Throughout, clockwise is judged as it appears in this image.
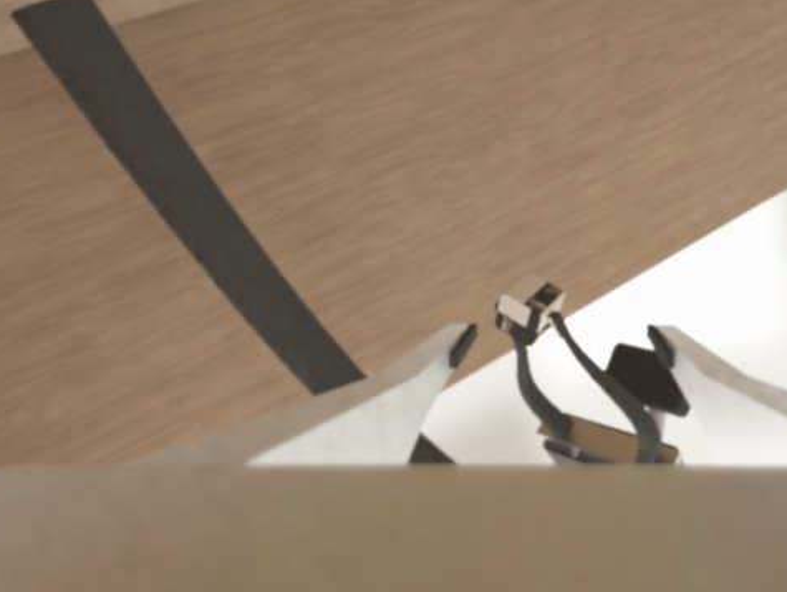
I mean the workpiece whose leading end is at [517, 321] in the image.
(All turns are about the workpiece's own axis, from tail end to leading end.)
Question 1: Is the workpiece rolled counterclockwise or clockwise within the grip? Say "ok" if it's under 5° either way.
clockwise
